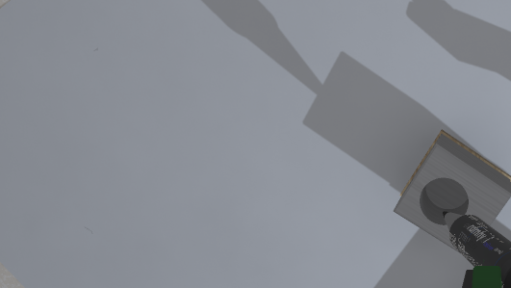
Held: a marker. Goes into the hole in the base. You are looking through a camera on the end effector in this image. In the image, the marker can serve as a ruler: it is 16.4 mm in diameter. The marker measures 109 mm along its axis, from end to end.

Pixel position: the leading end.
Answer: (444, 212)
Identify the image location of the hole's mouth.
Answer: (444, 201)
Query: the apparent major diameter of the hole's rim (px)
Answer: 49 px
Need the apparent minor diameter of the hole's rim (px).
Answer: 47 px
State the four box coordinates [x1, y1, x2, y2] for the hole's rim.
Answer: [419, 177, 468, 225]
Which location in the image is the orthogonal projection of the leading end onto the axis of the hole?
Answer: (443, 204)
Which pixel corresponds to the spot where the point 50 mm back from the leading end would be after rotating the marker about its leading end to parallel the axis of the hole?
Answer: (434, 248)
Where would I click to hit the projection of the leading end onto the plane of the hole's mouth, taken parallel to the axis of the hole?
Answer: (444, 210)
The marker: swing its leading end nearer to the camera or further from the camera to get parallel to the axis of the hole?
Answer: nearer
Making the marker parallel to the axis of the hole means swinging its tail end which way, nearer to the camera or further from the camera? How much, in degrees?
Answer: further, 8 degrees
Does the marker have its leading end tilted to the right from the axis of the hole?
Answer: no
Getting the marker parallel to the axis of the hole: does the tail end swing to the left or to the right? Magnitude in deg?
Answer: left, 19 degrees
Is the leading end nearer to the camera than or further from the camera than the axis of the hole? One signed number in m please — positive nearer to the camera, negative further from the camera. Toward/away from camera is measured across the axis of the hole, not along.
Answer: -0.0042
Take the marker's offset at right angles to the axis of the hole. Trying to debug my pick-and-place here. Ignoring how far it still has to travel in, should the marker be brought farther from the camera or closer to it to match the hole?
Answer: Closer
